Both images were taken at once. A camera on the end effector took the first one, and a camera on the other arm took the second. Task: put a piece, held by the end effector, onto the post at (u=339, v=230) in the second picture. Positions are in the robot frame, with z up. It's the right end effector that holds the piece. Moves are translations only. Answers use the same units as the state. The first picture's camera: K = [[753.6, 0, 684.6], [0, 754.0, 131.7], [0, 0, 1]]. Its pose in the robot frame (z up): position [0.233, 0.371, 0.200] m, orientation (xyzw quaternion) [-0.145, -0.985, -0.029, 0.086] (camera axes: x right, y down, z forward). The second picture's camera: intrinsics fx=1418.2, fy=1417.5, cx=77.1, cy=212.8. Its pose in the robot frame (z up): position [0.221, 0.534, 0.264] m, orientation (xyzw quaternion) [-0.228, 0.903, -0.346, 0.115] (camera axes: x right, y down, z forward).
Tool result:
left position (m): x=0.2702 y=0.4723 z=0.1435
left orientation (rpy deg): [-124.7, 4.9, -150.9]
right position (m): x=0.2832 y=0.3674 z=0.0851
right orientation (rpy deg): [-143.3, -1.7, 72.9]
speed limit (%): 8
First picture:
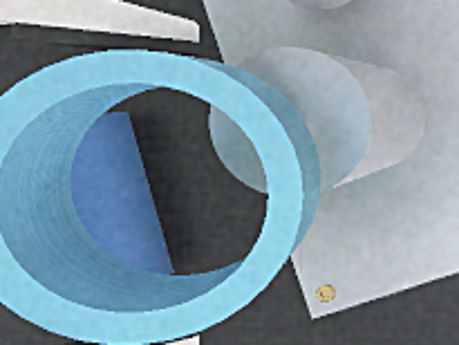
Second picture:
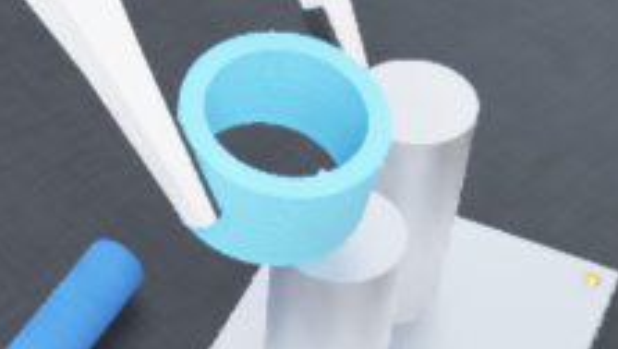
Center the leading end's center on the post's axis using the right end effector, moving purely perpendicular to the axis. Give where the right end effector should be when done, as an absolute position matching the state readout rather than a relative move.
x=0.2701 y=0.3626 z=0.0851

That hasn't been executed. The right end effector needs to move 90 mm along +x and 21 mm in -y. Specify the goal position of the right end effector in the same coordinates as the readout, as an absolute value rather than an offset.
x=0.3732 y=0.3464 z=0.0851
